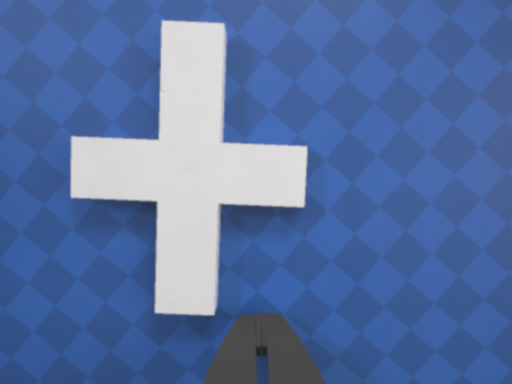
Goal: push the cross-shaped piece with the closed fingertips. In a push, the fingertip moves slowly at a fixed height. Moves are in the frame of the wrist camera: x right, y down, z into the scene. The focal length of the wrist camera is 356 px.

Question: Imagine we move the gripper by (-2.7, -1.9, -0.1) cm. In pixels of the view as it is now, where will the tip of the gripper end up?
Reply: (190, 269)

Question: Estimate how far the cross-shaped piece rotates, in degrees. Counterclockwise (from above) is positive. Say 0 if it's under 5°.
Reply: -18
